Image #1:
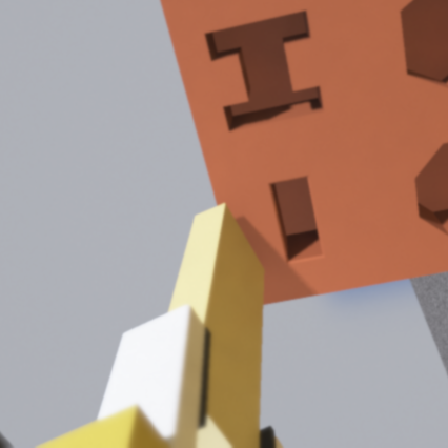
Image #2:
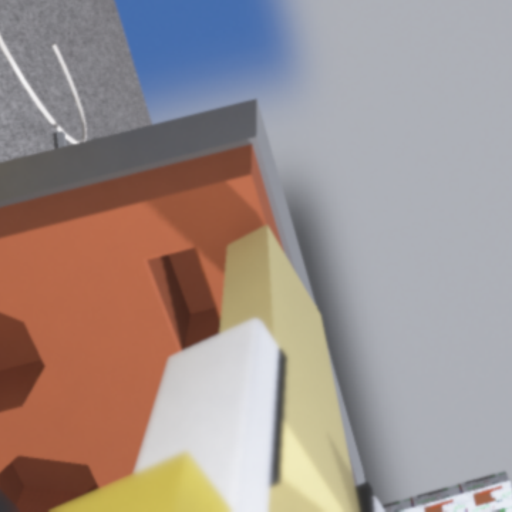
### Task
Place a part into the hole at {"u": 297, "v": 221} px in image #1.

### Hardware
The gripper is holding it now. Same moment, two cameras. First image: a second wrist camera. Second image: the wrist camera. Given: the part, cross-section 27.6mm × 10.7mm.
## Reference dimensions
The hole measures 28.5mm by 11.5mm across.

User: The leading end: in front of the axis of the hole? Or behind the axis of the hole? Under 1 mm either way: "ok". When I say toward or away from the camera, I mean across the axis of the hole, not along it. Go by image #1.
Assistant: behind
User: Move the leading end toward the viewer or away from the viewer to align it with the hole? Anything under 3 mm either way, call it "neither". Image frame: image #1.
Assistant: toward
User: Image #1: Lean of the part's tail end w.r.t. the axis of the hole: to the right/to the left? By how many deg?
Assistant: left, 1 degree
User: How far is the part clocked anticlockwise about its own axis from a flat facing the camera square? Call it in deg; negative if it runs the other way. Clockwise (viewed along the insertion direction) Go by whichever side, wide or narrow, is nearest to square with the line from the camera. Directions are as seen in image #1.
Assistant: 34
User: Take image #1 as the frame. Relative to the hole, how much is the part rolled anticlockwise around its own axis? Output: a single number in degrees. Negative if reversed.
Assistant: 13
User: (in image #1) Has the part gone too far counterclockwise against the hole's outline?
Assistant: Yes
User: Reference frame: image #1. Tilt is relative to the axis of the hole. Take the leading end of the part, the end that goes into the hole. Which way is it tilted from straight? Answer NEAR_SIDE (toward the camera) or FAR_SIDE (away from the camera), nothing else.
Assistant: NEAR_SIDE
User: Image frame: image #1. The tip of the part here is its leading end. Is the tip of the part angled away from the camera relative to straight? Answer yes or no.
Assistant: no
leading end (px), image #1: (230, 243)
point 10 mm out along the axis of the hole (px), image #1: (299, 235)
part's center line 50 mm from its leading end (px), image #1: (214, 359)
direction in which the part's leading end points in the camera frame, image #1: [0.01, -0.46, 0.89]
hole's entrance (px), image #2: (188, 304)
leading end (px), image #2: (275, 280)
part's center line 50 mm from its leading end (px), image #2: (284, 403)
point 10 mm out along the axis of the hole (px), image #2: (184, 327)
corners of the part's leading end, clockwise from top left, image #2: (227, 245), (267, 224), (320, 314), (282, 334)
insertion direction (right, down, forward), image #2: [-0.14, -0.36, 0.92]
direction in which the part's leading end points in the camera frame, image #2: [-0.15, -0.28, 0.95]
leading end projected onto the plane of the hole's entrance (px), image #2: (275, 275)
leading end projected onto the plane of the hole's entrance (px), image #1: (231, 239)
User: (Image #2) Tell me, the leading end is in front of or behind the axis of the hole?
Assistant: in front
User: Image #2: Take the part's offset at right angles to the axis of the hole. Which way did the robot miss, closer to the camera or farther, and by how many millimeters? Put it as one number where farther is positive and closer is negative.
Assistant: -9.2 mm
